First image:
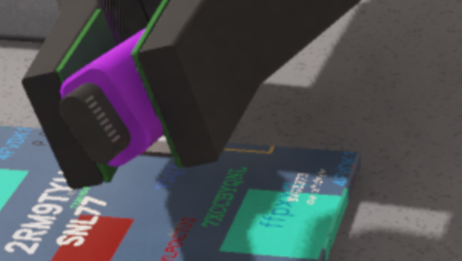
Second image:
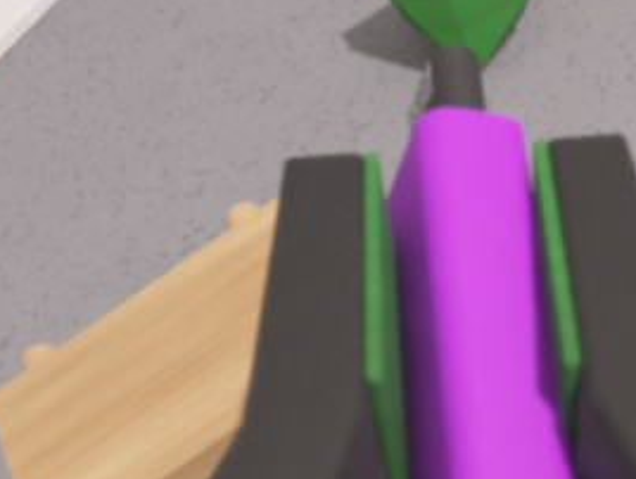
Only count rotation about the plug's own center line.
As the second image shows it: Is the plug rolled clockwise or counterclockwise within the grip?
clockwise
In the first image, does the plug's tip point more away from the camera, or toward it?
toward
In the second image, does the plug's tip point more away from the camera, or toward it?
away
